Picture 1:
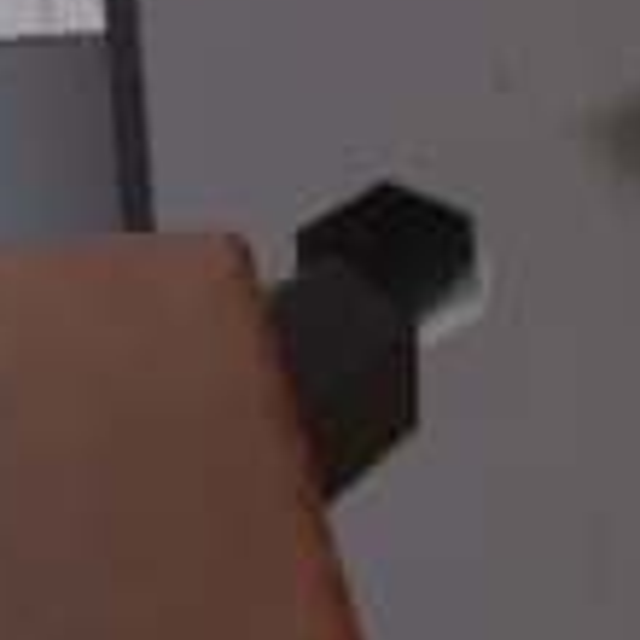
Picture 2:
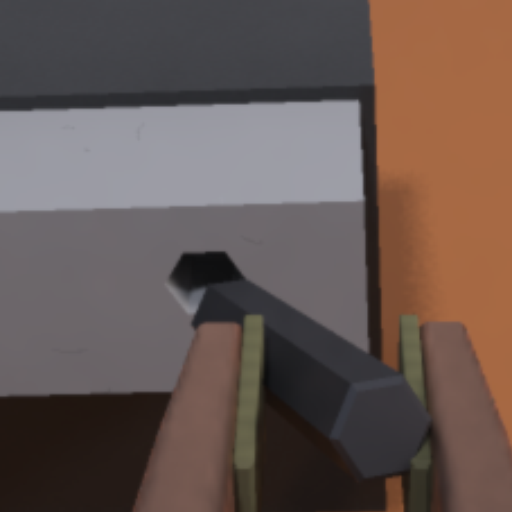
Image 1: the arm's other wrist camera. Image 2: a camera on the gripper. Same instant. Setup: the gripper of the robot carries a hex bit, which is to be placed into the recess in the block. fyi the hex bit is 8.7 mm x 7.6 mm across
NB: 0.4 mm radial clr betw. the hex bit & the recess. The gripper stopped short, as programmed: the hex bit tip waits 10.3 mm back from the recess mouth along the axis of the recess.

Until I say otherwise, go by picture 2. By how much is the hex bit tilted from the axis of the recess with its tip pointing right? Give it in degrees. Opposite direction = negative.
-15.5
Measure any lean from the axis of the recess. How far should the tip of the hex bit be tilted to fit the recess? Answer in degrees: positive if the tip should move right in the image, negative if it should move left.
+15.5°
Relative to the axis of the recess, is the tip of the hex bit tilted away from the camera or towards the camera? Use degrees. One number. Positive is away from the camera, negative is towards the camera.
+28.1
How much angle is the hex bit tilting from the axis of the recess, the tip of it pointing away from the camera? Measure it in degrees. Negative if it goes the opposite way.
+28.1
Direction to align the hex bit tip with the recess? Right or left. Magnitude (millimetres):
Left, 2.9 mm
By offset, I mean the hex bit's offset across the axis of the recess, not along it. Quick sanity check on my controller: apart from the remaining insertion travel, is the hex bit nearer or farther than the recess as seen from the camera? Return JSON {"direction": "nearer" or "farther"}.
{"direction": "nearer"}
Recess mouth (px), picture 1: (391, 271)
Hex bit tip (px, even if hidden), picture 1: (337, 357)
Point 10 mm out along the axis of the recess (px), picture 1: (412, 415)
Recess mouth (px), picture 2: (206, 282)
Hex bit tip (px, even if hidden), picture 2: (228, 317)
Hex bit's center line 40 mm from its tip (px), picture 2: (353, 408)
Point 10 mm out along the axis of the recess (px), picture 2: (199, 339)
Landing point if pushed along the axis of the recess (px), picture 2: (234, 259)
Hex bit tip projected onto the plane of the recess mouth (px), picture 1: (319, 211)
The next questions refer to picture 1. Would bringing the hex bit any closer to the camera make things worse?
Yes
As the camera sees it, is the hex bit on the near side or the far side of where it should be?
the near side
